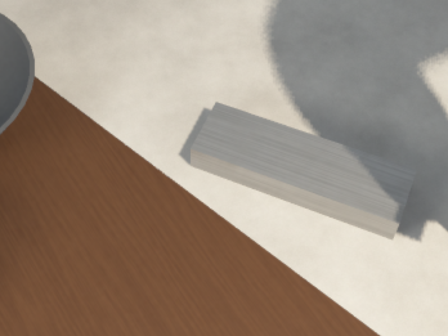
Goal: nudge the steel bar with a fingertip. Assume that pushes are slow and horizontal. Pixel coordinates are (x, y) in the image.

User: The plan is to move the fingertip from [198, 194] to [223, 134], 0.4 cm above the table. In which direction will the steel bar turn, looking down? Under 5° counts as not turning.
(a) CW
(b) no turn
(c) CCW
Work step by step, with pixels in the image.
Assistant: In the image, it goes mostly up.
The center of mass is at [300, 167]. Projected to the push's height, it's at [299, 172].
The push's line passes left of the center of mass.
Pushing up, left of the center of mass, turns it clockwise.
Answer: a
